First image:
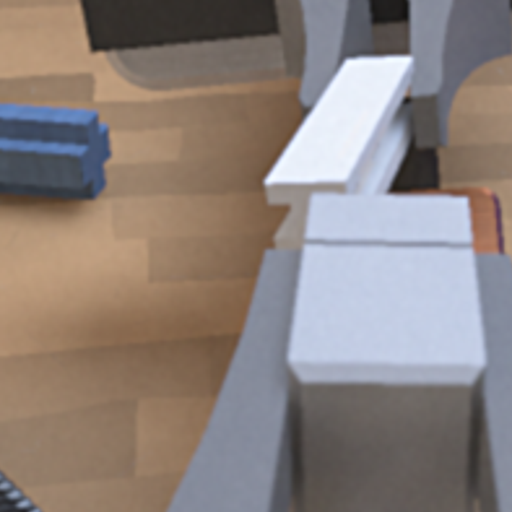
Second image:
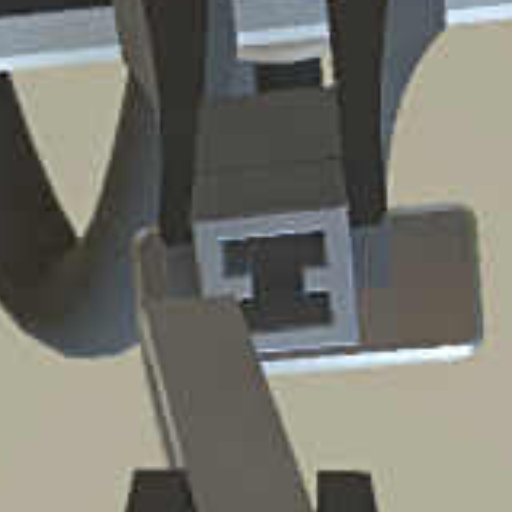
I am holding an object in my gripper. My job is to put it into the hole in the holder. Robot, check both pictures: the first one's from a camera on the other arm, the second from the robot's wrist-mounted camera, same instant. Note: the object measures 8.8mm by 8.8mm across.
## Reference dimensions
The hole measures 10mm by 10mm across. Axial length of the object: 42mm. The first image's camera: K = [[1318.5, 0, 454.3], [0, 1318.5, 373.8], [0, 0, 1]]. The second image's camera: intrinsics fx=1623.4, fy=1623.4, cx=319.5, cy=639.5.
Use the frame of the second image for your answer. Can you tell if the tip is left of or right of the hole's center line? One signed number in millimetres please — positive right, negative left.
-8.2

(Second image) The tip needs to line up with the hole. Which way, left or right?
Right

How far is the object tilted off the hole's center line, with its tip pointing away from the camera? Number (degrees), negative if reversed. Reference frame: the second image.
1

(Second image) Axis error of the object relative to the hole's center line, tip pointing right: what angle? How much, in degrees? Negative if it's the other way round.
-10

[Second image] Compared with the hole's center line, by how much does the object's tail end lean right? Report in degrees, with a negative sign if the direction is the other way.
10

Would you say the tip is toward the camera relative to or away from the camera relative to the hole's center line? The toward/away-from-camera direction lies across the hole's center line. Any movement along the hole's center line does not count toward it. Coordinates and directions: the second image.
Away

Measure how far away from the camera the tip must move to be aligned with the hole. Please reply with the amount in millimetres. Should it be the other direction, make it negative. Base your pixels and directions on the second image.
-1.4

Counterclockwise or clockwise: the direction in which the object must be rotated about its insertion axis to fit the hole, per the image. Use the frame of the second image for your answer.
counterclockwise

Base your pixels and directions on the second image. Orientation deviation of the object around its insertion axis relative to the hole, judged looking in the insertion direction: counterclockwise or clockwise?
clockwise

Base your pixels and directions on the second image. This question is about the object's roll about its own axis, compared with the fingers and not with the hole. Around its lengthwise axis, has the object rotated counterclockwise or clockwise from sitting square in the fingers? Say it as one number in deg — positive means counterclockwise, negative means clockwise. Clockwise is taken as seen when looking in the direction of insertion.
0
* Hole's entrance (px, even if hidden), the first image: (388, 263)
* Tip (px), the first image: (310, 220)
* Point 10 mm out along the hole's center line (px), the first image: (389, 222)
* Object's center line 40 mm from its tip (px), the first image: (380, 96)
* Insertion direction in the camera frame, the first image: [0.04, 0.52, -0.86]
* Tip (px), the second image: (189, 340)
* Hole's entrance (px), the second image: (276, 283)
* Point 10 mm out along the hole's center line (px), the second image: (277, 331)
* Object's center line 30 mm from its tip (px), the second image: (240, 510)
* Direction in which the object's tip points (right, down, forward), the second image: [-0.20, -0.60, 0.78]
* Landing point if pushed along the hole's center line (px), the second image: (193, 293)
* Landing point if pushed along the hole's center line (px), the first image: (305, 260)
